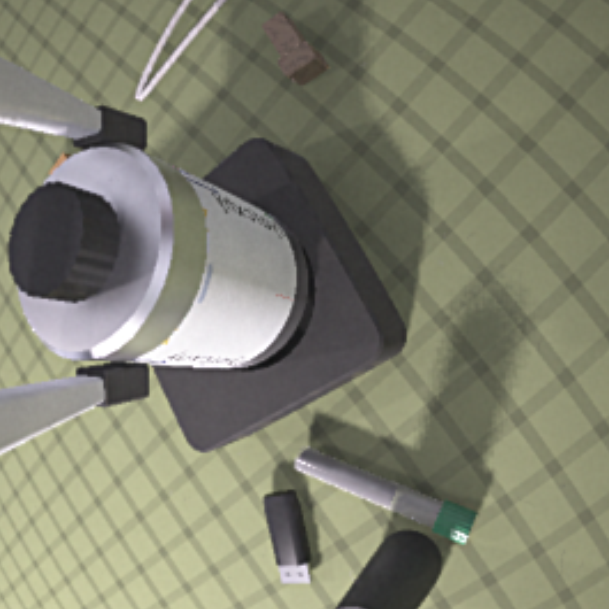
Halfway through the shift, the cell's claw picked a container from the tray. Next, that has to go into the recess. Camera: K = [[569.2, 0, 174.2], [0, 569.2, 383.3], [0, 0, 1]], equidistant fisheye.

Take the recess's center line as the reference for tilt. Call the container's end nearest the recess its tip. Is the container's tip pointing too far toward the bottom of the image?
Yes
